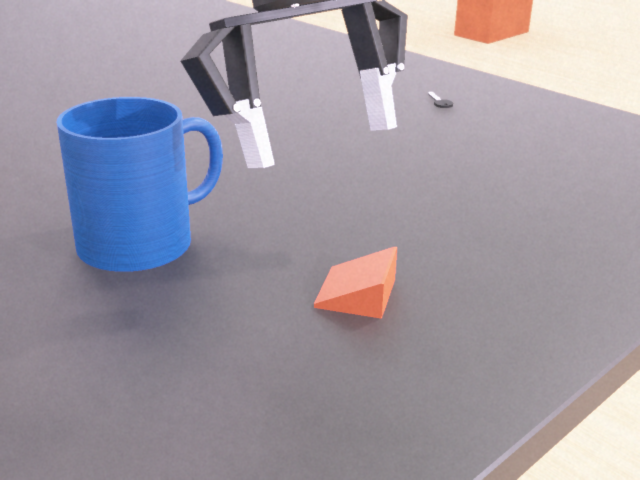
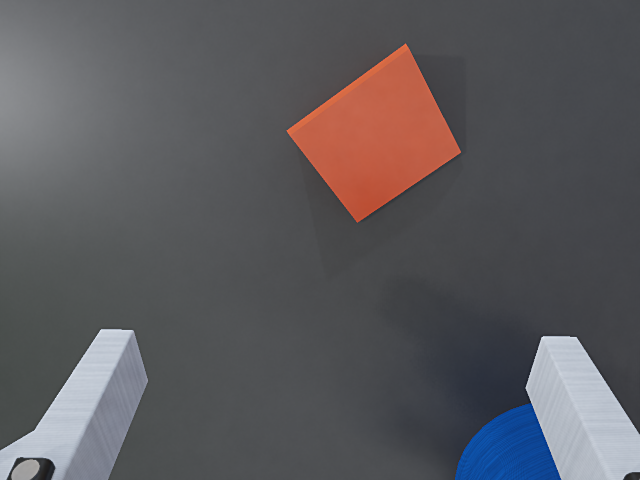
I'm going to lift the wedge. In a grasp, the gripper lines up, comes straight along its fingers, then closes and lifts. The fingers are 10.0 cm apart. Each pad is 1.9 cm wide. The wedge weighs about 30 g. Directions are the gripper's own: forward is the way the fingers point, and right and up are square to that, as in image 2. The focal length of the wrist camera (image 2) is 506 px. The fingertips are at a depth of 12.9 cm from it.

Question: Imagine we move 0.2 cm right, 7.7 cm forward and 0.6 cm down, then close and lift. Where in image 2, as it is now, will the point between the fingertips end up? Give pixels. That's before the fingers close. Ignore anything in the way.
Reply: (340, 222)

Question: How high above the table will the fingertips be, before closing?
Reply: 1.1 cm

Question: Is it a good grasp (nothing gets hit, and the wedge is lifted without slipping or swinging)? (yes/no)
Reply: no

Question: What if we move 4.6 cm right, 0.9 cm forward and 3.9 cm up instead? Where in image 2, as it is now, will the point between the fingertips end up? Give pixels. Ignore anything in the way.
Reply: (540, 211)

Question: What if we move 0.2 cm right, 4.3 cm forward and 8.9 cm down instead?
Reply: (338, 433)
